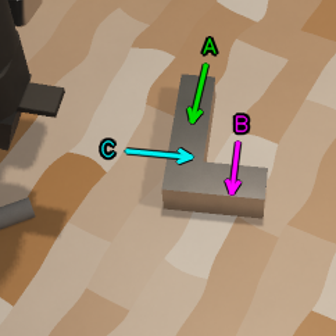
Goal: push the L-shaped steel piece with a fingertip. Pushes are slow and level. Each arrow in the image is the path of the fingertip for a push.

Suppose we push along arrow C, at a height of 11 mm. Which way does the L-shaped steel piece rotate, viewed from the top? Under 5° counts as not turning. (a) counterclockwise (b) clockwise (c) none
c
